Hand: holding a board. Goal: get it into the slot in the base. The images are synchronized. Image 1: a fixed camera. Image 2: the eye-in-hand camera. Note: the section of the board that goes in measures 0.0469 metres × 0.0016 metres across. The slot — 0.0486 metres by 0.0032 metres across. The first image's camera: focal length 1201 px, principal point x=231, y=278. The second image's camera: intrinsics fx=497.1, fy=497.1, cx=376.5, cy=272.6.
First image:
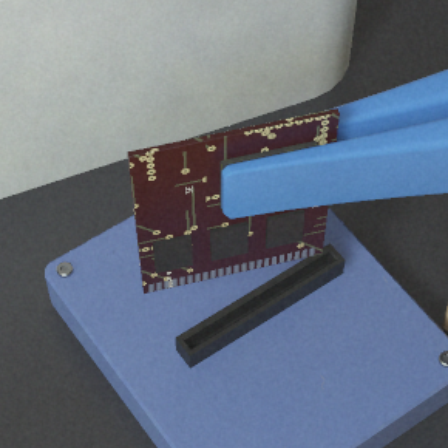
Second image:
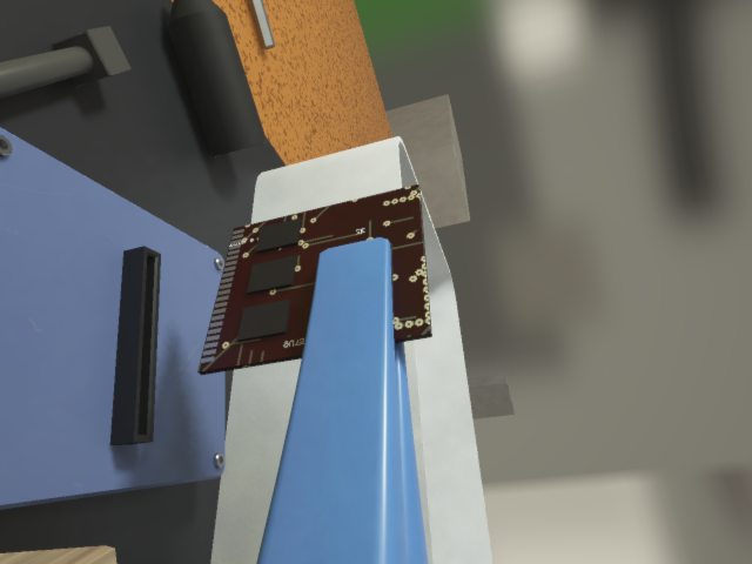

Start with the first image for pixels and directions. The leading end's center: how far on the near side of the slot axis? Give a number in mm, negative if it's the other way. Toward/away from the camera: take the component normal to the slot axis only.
4.9
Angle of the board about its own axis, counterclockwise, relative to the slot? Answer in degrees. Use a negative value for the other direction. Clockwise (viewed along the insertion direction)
-20
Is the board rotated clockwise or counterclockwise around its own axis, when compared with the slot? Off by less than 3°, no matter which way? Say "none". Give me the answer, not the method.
clockwise
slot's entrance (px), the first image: x=261, y=298
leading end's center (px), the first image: x=233, y=271
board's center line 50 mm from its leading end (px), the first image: x=234, y=149
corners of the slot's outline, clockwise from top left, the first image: x=184, y=339, x=328, y=250, x=336, y=258, x=191, y=347
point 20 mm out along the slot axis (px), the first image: x=263, y=257
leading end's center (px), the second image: x=218, y=293
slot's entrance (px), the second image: x=148, y=339
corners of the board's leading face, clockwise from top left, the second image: x=232, y=229, x=235, y=233, x=200, y=373, x=197, y=370
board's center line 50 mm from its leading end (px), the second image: x=400, y=256
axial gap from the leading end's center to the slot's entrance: 20.9 mm
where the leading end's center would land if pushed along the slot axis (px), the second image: x=152, y=307
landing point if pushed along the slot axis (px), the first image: x=232, y=312
